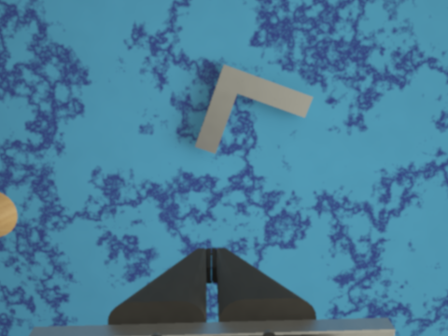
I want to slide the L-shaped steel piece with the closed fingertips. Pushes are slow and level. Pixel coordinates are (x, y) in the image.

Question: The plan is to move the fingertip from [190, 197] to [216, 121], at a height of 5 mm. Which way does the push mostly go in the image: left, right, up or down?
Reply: up

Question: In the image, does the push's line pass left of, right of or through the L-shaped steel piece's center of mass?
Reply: Left of it

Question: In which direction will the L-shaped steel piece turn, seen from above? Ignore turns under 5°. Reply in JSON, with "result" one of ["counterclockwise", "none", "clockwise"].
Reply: {"result": "clockwise"}
